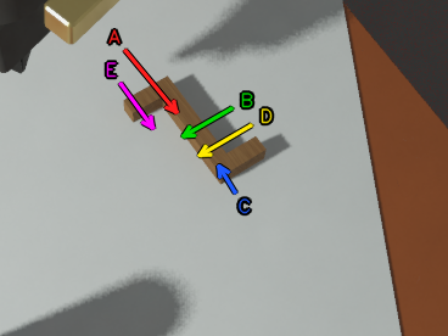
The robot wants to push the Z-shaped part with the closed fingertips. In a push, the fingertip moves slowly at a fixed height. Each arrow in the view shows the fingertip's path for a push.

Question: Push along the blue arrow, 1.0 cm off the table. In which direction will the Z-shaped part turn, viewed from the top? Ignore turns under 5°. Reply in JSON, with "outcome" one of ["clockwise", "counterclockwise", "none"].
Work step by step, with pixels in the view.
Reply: The push goes from (235, 192) to (219, 166).
In the view, it goes mostly up.
The center of mass is at (193, 129).
The push's line passes through the center of mass.
Pushing up, through the center of mass, slides it with almost no turn.
Answer: {"outcome": "none"}
